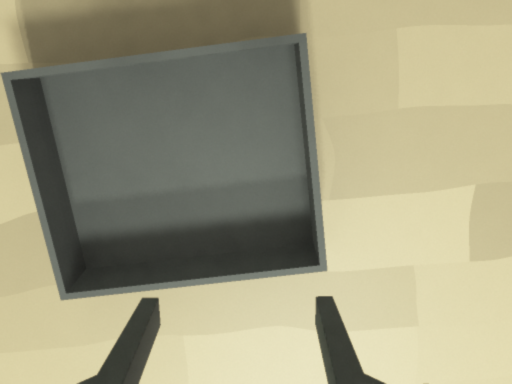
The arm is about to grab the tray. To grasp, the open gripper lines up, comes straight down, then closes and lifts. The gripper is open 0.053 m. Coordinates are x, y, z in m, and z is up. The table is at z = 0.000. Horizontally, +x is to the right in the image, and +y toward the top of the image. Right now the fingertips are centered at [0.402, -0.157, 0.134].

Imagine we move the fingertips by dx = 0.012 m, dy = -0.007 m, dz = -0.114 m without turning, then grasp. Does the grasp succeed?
No.

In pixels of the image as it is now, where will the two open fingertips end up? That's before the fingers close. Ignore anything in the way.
[222, 220] and [313, 219]

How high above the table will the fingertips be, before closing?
0.021 m
